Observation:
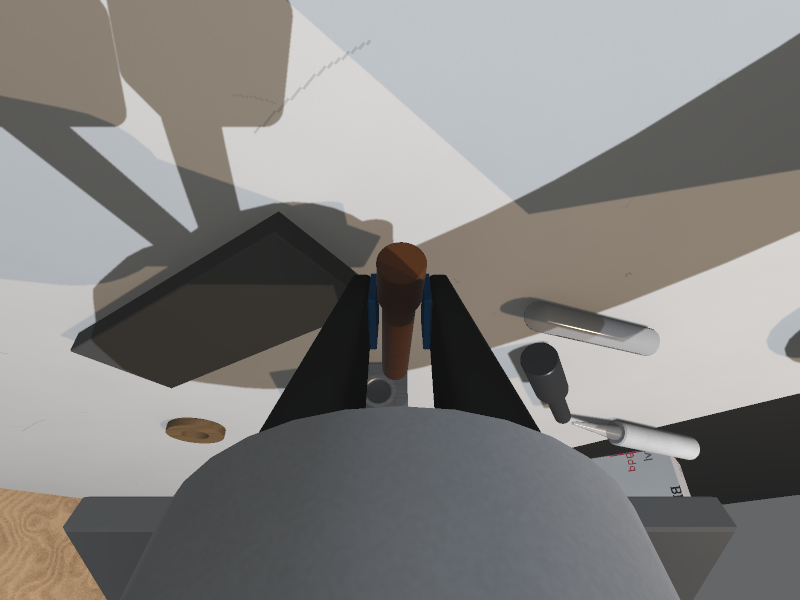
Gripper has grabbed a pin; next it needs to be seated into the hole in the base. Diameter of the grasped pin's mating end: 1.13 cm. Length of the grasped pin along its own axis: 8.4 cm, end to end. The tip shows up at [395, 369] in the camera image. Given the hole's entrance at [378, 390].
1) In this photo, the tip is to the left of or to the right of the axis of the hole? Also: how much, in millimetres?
8 mm right

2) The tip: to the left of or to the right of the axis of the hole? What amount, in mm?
8 mm right

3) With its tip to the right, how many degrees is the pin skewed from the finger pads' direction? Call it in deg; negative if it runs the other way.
-2

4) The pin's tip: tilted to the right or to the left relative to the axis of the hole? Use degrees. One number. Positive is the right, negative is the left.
-1

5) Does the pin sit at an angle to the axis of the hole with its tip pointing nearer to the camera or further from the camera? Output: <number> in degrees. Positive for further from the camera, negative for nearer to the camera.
5

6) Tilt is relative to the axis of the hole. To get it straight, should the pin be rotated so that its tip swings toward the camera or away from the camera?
Toward the camera
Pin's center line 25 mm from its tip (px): [396, 346]
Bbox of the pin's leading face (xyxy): [386, 360, 403, 377]
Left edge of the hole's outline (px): [365, 391]
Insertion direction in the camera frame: [0.00, 0.57, 0.82]
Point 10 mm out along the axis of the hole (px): [377, 381]
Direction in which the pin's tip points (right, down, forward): [-0.03, 0.49, 0.87]
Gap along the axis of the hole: 24 mm
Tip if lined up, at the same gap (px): [376, 369]
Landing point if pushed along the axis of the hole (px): [395, 390]
